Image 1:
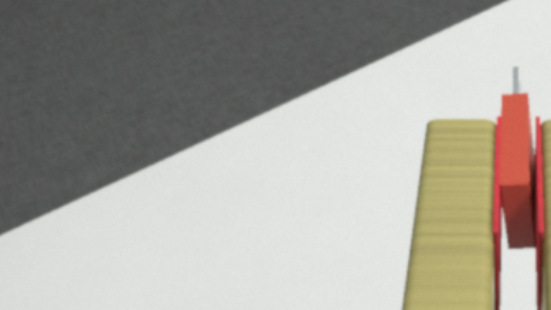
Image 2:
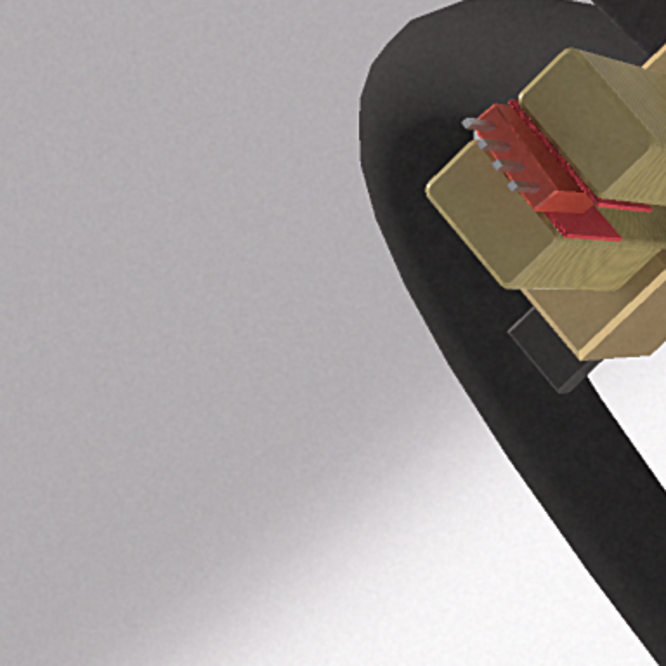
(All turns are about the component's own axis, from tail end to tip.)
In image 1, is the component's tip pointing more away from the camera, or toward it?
away
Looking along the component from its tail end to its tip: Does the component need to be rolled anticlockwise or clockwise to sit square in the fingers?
clockwise
